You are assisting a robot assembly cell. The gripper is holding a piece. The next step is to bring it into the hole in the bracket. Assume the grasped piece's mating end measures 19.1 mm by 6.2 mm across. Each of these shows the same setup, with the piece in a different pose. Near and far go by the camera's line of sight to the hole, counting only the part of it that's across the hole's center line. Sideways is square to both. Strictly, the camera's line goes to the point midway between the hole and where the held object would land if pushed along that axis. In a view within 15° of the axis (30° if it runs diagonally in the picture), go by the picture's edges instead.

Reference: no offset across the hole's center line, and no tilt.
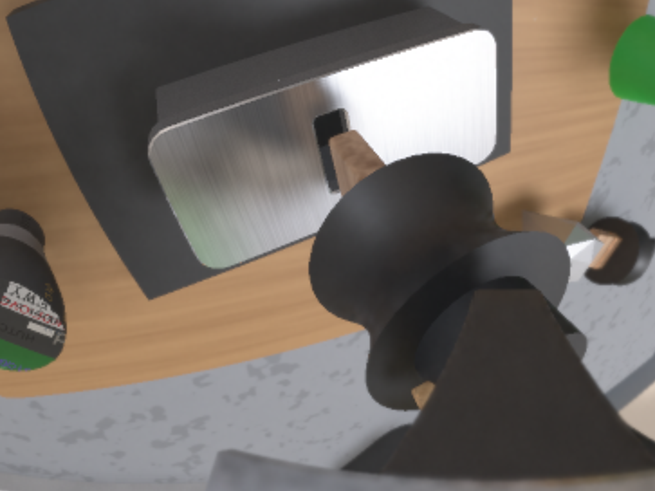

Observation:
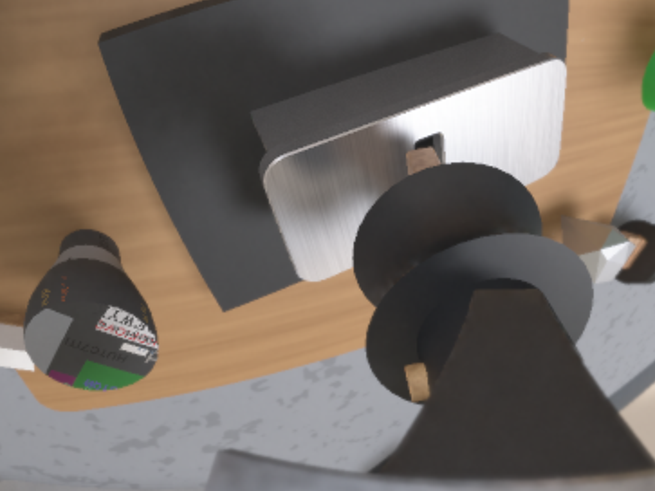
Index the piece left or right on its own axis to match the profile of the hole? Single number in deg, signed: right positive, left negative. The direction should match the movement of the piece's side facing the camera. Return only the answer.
-3
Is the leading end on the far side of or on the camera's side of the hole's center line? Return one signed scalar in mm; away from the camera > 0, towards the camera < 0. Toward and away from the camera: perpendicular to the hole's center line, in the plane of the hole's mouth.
-4.3
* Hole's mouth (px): [431, 172]
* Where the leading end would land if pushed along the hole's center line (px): [411, 173]

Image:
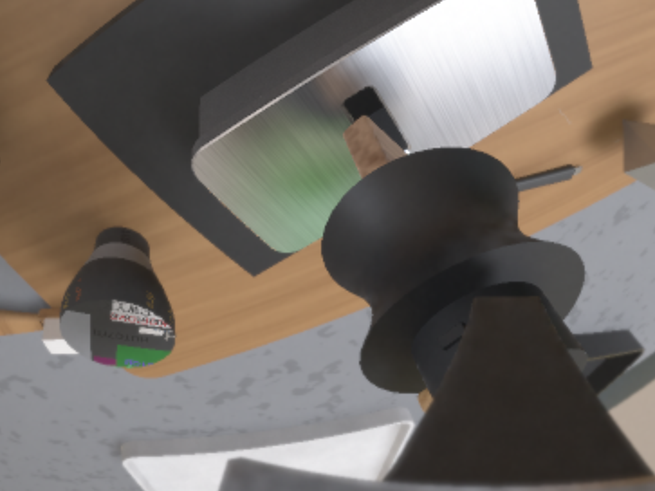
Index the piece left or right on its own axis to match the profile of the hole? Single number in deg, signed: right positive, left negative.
11
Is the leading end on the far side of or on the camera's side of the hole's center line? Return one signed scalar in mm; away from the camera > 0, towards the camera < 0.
1.2
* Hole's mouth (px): [378, 128]
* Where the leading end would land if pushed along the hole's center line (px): [373, 135]

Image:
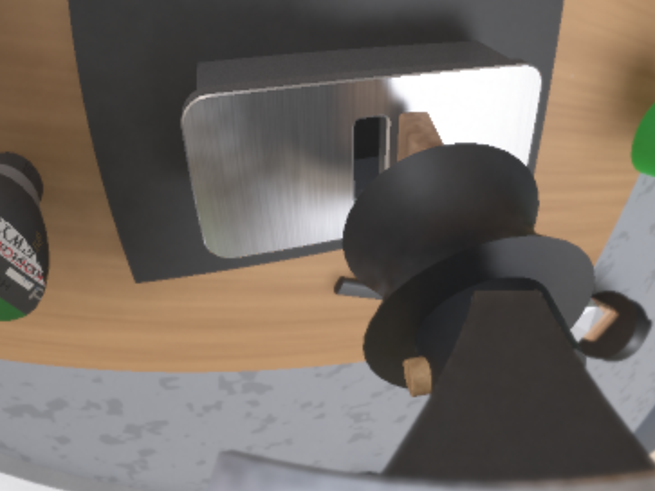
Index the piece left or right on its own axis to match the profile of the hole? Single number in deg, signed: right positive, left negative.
2
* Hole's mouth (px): [370, 161]
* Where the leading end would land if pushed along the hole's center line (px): [406, 144]

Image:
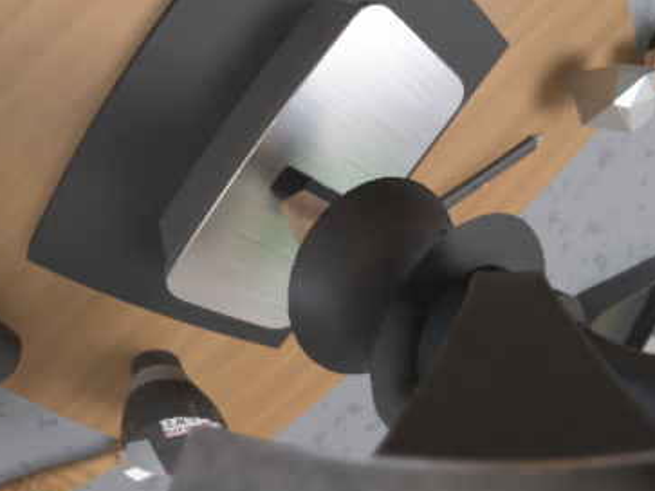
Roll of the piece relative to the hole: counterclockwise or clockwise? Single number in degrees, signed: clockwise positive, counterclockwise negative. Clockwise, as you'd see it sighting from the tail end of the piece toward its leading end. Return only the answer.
37
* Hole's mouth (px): [311, 196]
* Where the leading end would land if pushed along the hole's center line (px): [290, 208]

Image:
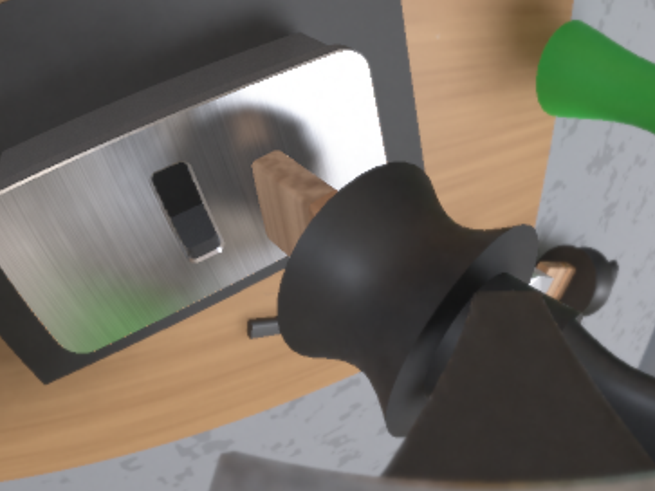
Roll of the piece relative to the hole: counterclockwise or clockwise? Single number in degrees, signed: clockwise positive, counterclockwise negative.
5
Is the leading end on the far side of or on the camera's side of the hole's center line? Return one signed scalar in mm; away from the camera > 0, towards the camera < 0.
4.7
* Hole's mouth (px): [188, 214]
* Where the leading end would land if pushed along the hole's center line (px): [268, 190]

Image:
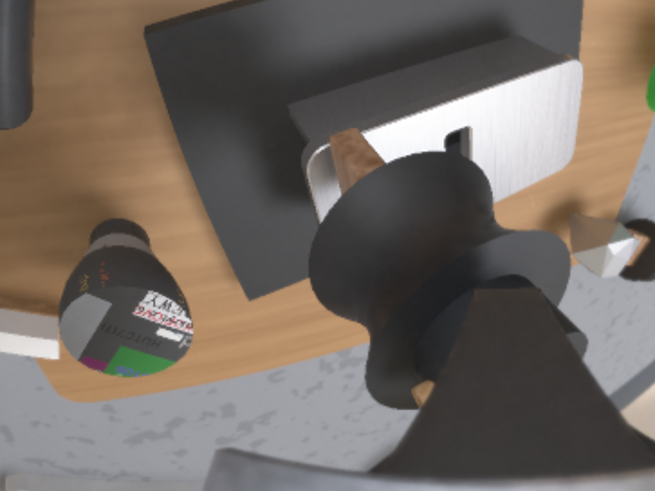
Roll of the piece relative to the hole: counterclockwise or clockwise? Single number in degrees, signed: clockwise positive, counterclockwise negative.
-1
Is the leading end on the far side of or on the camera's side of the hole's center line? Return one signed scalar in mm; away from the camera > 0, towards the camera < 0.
-27.3
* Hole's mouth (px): [459, 163]
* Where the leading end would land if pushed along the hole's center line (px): [340, 155]

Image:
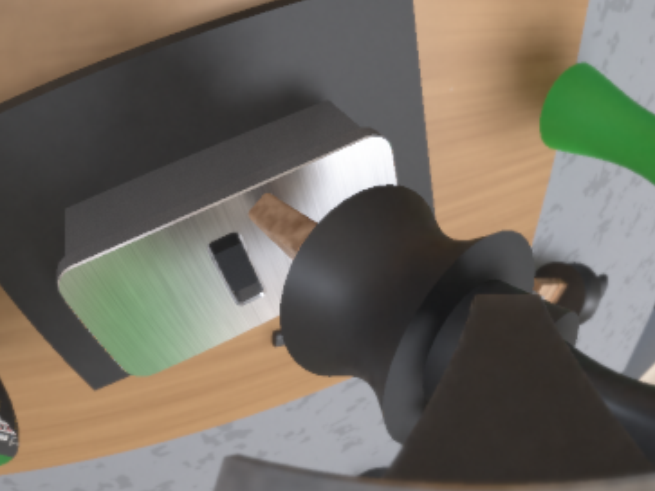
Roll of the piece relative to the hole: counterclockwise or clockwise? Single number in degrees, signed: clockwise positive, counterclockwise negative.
-18
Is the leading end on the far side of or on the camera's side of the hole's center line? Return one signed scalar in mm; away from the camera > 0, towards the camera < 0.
-10.7
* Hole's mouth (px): [238, 271]
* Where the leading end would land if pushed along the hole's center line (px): [269, 210]
